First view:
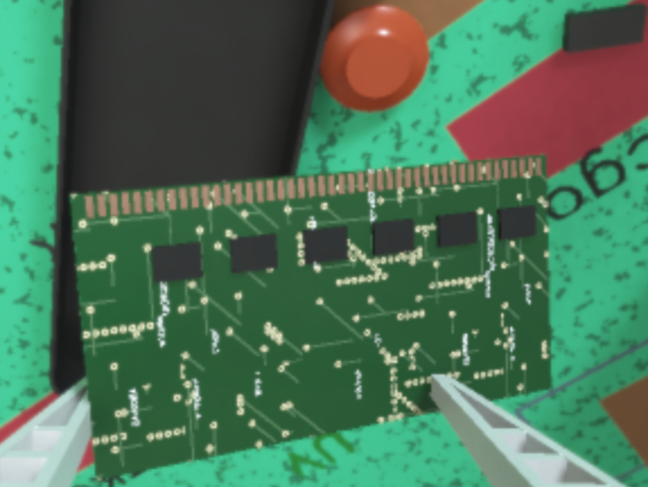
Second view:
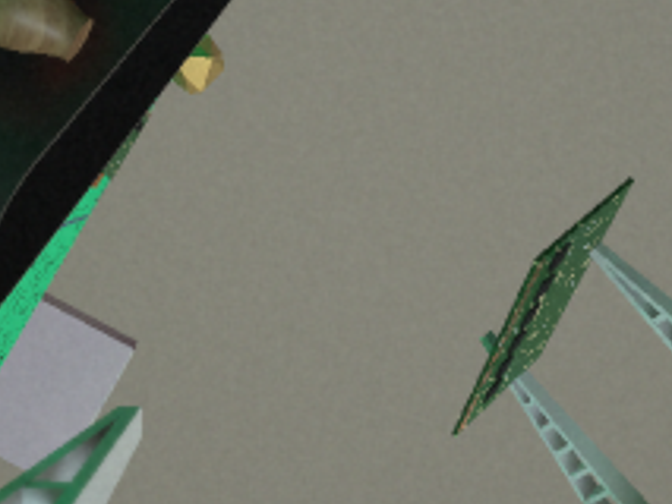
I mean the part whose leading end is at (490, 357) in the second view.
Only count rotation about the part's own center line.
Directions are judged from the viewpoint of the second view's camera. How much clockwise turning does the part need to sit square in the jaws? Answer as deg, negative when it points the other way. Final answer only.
16
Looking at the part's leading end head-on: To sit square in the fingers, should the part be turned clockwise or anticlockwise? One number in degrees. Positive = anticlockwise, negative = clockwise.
-16
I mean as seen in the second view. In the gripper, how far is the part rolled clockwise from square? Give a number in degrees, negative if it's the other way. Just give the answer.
-16
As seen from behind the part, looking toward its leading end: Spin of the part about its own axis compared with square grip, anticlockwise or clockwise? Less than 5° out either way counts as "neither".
clockwise
